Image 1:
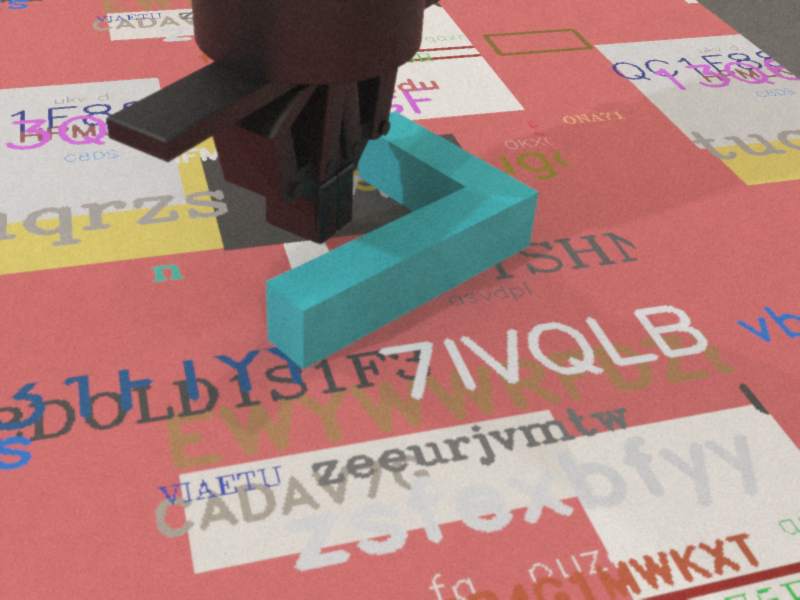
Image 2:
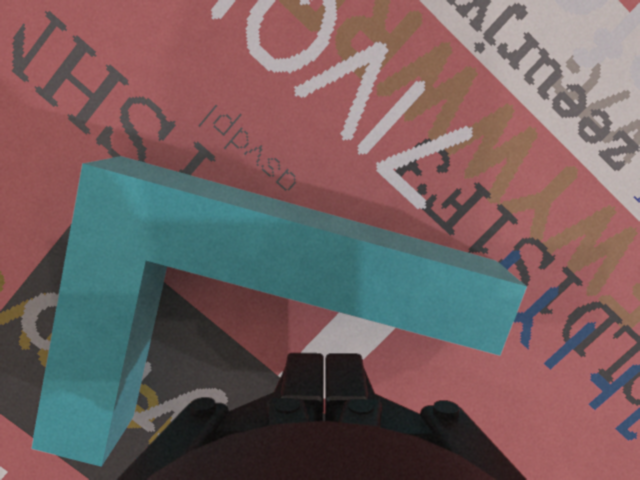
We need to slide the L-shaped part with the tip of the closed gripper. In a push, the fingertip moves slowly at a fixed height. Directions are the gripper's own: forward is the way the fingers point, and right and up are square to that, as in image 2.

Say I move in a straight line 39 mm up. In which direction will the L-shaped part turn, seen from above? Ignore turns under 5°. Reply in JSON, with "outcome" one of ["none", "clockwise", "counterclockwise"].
{"outcome": "counterclockwise"}

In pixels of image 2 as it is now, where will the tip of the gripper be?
[326, 228]

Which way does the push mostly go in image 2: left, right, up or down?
up

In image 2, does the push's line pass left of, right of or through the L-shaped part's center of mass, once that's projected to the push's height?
Right of it
